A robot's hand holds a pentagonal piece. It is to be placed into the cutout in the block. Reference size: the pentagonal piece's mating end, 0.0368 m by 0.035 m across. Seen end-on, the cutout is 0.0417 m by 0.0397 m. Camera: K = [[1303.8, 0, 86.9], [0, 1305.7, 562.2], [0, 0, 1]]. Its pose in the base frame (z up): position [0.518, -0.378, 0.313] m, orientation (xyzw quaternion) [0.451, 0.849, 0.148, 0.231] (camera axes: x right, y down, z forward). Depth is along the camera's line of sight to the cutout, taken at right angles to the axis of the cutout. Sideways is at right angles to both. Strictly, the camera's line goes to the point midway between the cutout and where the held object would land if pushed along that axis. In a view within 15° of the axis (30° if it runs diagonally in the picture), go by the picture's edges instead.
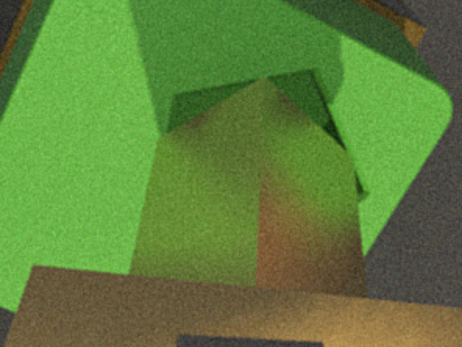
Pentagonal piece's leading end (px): (250, 179)
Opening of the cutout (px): (255, 177)
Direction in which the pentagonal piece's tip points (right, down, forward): [0.12, -0.61, 0.78]
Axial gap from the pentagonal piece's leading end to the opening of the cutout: 6 mm
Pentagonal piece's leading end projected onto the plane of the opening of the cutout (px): (247, 168)

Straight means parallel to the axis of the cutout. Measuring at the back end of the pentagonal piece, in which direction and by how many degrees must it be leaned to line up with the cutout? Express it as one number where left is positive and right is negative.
-7°

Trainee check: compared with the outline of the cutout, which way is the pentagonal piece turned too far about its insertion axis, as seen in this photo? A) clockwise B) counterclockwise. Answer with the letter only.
B

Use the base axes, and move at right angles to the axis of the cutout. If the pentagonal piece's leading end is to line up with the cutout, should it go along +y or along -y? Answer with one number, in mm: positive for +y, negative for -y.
2

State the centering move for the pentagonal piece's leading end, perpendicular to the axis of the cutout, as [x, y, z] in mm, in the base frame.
[0.8, 2.3, -0.7]

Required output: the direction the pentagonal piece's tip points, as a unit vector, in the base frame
[-0.07, -0.20, -0.98]

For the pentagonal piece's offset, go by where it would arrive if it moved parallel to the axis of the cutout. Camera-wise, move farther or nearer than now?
Farther

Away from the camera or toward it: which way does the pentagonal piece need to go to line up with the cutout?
away
